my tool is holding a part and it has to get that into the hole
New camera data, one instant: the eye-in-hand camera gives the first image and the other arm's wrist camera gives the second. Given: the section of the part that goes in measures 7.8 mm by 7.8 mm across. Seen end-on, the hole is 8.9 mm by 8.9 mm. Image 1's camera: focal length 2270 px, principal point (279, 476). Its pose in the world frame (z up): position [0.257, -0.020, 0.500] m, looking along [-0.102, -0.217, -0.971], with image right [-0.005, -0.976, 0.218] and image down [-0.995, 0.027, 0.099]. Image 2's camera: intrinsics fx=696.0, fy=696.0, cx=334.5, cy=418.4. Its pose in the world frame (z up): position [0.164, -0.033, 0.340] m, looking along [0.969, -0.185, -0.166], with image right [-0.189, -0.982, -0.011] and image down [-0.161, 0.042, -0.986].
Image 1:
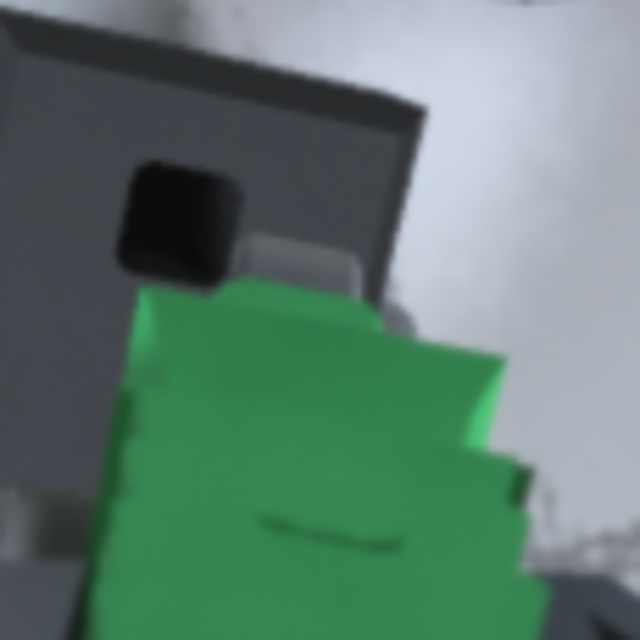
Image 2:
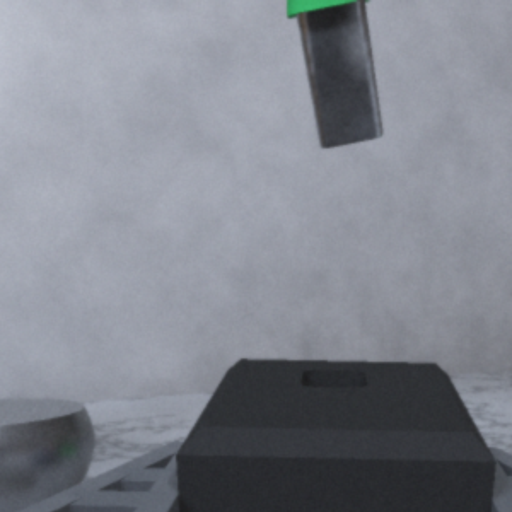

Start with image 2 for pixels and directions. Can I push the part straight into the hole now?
No. Swing the part's back end 11 deg right and 9 deg to the far side, pivoting on its tip. Twist it 3 deg clockwise, as seen from its back end. Shift the part 0.15 cm left. Then slide it straight in.
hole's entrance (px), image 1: (179, 225)
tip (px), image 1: (288, 299)
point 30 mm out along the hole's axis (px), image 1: (263, 297)
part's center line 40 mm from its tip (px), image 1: (280, 551)
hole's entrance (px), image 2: (334, 378)
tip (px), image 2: (350, 140)
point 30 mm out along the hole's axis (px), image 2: (338, 146)
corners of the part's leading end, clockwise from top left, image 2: (318, 142), (378, 131), (385, 137), (320, 150)
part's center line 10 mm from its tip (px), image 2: (336, 50)
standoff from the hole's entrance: 3.07 cm
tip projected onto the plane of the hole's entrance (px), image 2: (344, 378)
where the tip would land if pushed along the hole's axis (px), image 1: (199, 225)
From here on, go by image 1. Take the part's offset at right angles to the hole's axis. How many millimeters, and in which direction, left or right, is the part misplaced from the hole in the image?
1.5 mm, right
